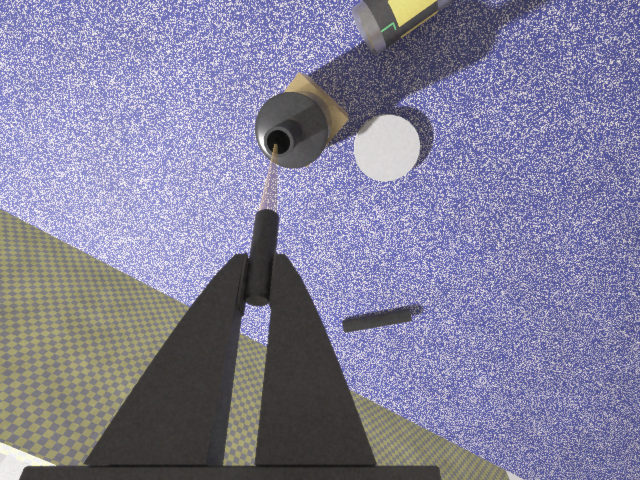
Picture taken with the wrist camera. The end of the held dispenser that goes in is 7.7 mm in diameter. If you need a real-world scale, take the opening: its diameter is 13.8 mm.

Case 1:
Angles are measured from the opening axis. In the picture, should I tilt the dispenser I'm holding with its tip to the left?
No
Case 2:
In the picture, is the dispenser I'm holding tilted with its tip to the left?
Yes
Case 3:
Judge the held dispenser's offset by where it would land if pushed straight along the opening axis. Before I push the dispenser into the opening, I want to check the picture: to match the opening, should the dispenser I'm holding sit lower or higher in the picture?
lower
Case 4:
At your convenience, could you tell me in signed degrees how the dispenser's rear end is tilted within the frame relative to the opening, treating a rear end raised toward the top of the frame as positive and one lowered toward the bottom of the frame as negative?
-29°
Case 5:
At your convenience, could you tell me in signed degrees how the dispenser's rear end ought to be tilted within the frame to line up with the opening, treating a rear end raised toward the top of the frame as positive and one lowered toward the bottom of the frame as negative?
+29°
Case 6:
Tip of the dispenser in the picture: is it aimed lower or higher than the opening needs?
higher
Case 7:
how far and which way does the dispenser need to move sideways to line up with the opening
5 mm left
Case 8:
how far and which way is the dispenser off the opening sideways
5 mm right
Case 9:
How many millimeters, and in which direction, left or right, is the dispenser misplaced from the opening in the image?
5 mm, right
